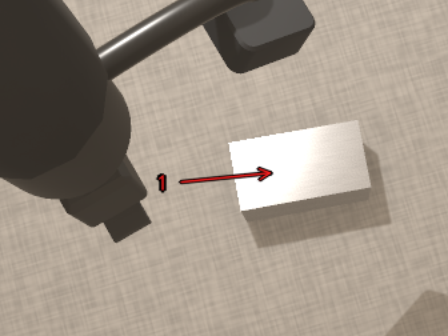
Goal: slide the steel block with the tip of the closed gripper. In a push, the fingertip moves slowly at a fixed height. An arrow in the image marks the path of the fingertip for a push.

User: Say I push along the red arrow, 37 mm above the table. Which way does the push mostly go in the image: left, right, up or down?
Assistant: right

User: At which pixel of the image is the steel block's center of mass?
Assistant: (300, 172)

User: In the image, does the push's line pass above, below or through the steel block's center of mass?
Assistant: Through it

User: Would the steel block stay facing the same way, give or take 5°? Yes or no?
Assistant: Yes
